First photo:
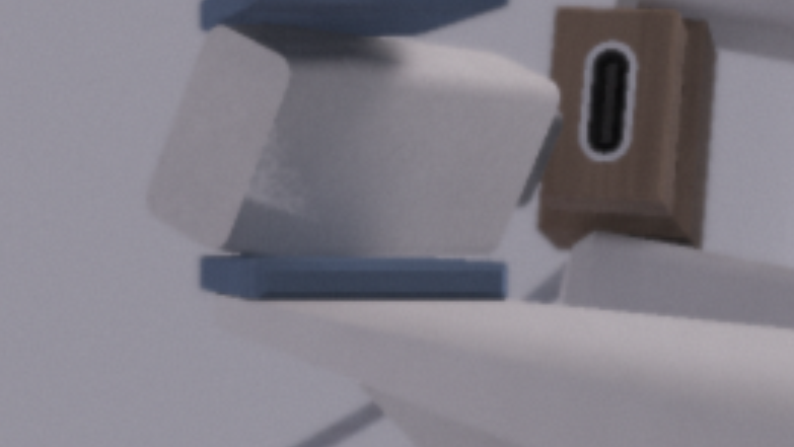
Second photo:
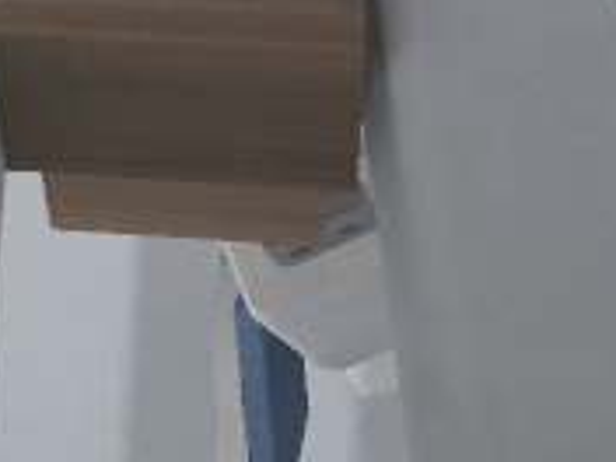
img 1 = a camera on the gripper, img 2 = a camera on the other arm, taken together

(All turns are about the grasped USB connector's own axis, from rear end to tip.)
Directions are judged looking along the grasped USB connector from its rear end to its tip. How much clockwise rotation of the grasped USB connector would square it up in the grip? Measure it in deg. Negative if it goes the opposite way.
-25
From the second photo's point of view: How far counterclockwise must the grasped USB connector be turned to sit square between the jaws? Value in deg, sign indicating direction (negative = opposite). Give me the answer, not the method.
-25
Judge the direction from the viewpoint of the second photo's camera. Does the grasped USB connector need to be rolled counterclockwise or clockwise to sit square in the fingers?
Clockwise
